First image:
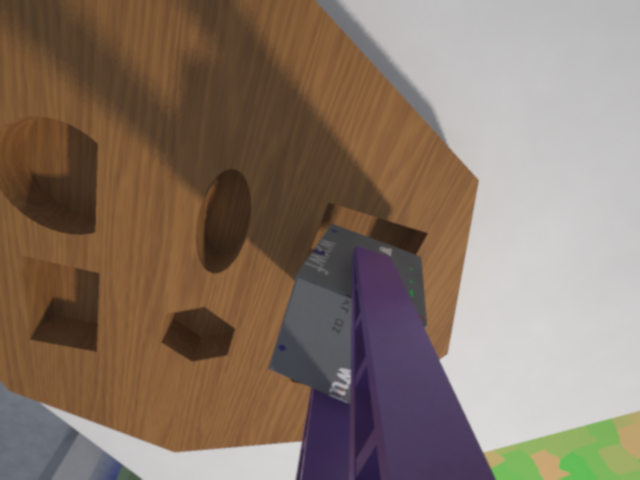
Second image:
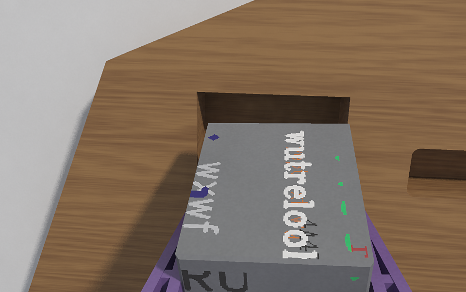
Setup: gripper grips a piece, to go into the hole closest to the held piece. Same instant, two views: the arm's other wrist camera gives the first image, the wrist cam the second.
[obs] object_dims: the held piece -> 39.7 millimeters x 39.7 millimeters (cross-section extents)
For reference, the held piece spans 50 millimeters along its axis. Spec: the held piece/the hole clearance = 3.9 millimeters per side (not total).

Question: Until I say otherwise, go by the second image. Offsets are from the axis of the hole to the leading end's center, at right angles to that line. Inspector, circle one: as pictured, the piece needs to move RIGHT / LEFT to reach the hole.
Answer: Left
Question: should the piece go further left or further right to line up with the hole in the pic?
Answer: further left
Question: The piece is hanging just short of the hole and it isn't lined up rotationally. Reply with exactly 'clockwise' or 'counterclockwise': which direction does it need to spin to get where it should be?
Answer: clockwise
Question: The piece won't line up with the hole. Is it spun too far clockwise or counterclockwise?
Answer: It's spun 2.9° too far counterclockwise.
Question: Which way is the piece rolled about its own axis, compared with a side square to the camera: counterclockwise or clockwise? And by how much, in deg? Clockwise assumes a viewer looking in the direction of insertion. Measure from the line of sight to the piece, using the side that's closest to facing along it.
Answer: Counterclockwise, 1.6°
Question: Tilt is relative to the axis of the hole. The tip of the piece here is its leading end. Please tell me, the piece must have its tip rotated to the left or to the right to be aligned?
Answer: To the left.
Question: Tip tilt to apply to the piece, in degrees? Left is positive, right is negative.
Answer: +1.8°
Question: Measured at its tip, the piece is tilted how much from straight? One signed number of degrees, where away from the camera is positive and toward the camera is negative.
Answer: -18.1°
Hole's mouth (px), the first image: [359, 262]
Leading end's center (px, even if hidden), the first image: [360, 277]
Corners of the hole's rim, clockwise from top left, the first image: [328, 202], [428, 233], [384, 312], [295, 290]
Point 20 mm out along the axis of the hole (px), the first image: [366, 288]
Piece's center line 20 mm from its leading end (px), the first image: [353, 300]
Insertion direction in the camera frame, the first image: [-0.05, -0.48, 0.87]
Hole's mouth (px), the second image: [269, 166]
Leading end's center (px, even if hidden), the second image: [277, 175]
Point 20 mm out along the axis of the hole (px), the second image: [268, 191]
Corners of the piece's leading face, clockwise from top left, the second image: [211, 123], [346, 124], [336, 221], [221, 218]
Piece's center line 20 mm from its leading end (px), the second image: [276, 222]
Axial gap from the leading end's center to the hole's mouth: 8.4 mm
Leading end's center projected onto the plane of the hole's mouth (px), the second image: [277, 166]
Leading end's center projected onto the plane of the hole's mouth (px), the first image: [357, 267]
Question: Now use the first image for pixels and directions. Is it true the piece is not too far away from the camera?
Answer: No
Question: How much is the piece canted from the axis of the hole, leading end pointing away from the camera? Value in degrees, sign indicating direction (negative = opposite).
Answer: 11.5
